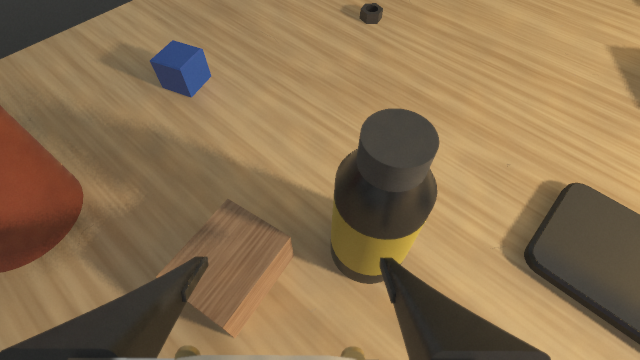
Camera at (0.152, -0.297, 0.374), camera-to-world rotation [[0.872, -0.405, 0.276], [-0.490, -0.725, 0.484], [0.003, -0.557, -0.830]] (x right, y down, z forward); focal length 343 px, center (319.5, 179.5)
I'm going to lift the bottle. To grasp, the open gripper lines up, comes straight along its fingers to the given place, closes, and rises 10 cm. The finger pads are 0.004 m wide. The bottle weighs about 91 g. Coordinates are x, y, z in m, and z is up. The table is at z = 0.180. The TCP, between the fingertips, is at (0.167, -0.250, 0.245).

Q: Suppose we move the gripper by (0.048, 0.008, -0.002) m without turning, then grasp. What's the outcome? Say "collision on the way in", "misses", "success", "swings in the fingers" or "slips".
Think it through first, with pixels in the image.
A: Open fingertips: (306, 195) and (456, 196)
Their height above the table: 0.063 m
Way in: clear.
The fingers overlap it by 0.022 m from their tips.
Width at the pads: 0.043 m
Once gripped, the pads press on it head-on.
Weight: about 91 g
Center of mass: (377, 212)
The pads can hold that.
Answer: success
